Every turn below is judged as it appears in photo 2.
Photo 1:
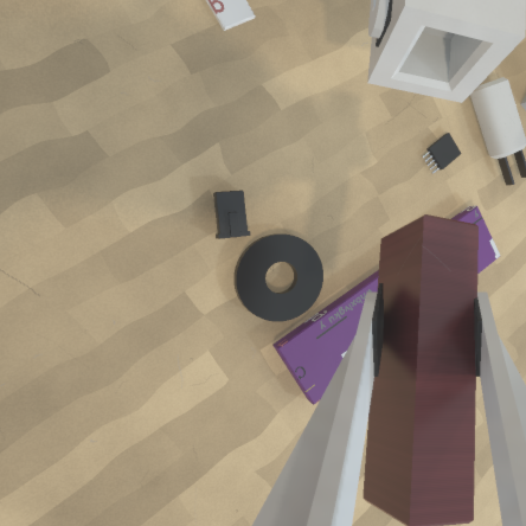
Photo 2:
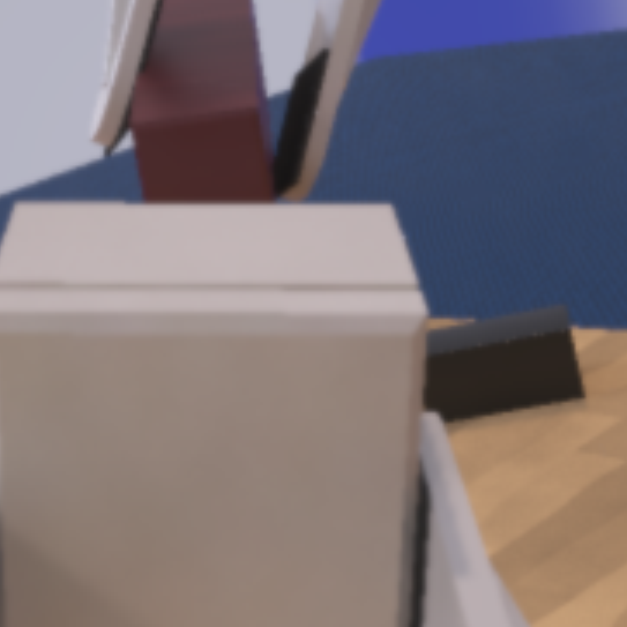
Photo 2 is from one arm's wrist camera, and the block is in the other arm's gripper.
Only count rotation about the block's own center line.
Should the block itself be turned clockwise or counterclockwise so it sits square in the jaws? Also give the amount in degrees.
27 degrees clockwise
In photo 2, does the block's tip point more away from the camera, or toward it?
Toward
